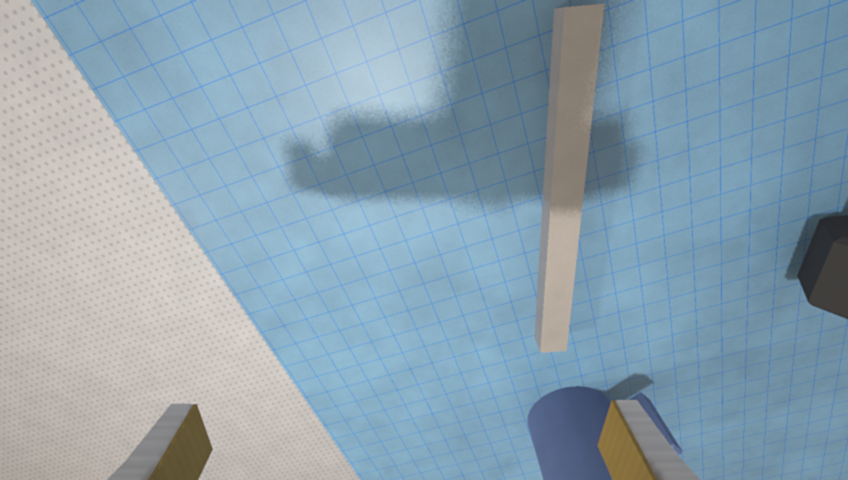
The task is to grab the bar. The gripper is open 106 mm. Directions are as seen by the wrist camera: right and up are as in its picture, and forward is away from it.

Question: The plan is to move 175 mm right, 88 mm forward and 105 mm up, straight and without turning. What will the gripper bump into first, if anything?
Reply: Nothing

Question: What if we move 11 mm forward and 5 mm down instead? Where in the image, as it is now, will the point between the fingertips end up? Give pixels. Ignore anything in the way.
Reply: [407, 426]

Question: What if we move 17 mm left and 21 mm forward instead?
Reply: [354, 394]
